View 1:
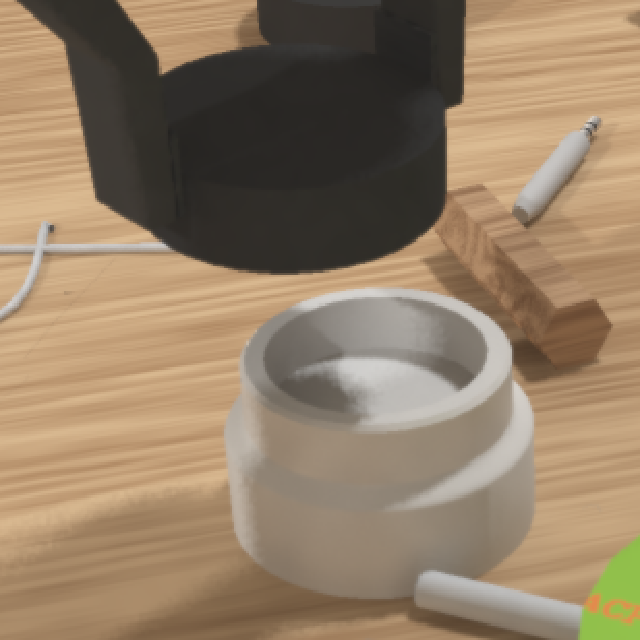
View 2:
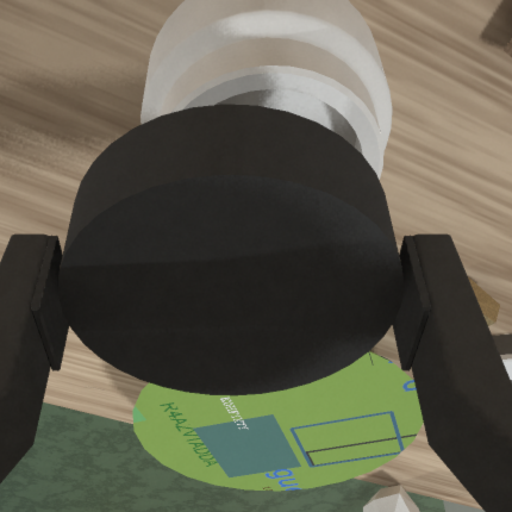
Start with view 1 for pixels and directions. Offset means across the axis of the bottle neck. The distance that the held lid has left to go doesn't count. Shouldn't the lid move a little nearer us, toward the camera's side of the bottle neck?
Yes

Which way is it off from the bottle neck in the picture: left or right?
Left

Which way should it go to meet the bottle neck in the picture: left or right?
Right
